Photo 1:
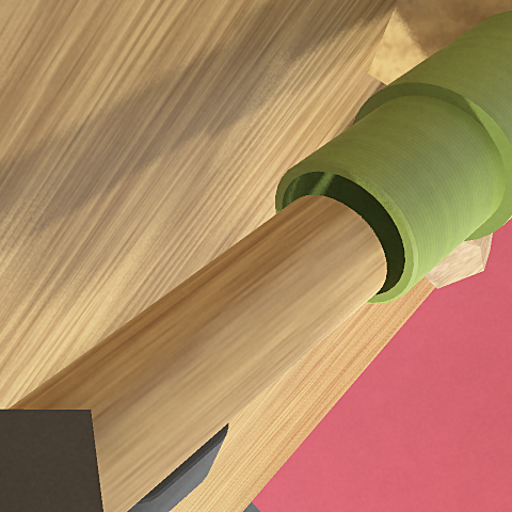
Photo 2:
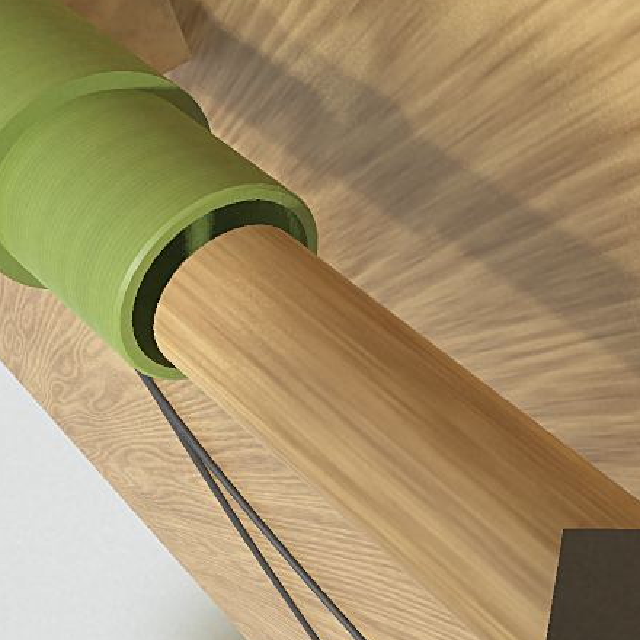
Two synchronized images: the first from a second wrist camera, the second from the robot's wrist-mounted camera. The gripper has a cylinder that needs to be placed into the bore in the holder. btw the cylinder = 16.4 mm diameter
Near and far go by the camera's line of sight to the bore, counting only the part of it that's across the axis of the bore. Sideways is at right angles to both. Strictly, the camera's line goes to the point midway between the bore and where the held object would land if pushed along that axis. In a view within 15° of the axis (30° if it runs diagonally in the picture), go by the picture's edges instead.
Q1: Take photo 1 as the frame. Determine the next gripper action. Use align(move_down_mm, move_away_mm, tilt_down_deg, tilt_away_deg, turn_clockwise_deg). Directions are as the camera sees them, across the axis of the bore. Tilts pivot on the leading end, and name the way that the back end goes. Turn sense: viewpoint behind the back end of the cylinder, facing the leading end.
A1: align(-0.8, -0.3, 0, 0, 0)
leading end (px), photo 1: [341, 240]
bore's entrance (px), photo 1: [339, 234]
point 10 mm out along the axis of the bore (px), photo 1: [293, 270]
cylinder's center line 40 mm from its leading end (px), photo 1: [131, 407]
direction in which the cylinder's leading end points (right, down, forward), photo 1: [0.77, -0.46, 0.44]
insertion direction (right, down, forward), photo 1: [0.77, -0.46, 0.44]
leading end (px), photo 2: [219, 287]
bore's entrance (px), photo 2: [226, 285]
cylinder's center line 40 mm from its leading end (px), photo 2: [507, 524]
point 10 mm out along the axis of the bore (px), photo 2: [289, 337]
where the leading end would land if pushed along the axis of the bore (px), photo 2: [218, 286]
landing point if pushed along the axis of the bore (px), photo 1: [342, 239]
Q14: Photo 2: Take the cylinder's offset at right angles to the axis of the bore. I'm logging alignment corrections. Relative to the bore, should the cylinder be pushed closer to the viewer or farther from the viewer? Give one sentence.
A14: It should be pushed farther from the viewer.
